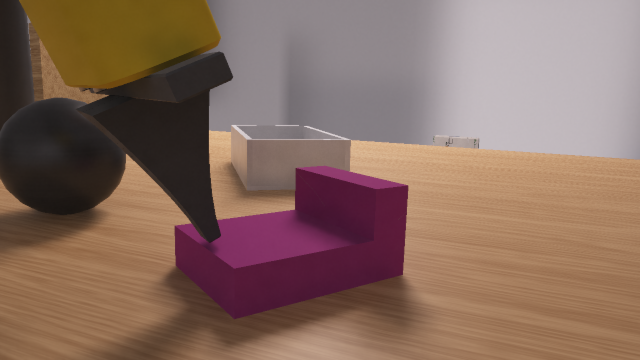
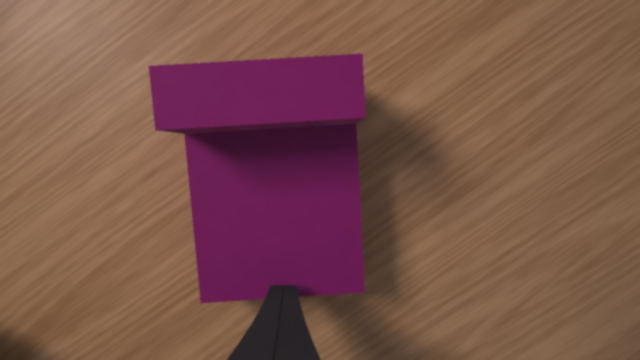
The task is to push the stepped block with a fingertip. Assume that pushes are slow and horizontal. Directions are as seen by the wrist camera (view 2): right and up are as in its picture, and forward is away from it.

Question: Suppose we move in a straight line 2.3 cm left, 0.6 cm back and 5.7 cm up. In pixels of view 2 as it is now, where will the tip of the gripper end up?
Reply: (207, 110)

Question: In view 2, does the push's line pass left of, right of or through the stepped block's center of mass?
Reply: Left of it

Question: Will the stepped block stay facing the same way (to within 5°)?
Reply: No.

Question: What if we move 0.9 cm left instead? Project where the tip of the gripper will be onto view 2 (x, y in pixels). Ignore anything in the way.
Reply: (257, 289)
